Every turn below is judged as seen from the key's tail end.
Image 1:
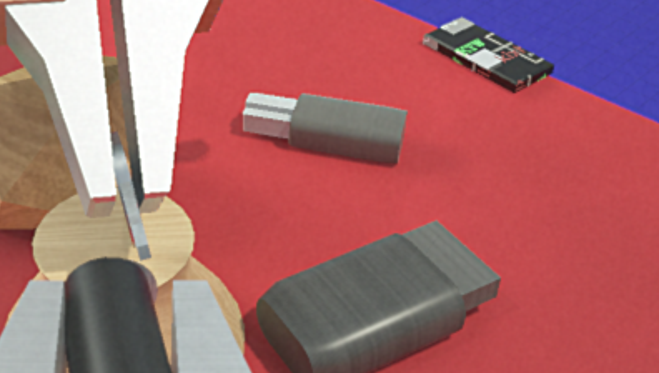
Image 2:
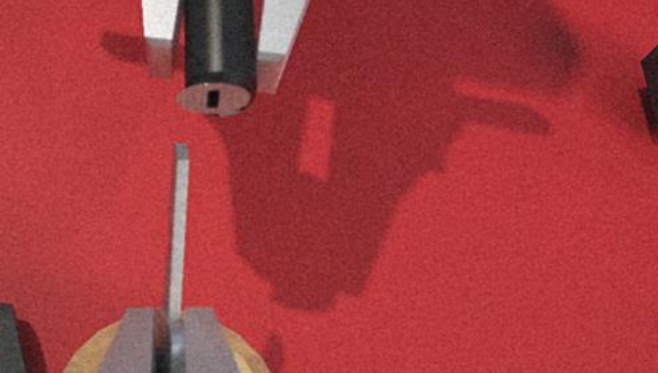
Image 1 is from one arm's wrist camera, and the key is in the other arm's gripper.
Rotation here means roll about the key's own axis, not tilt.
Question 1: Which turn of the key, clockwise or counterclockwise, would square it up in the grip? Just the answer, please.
counterclockwise

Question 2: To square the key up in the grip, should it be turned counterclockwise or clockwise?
counterclockwise
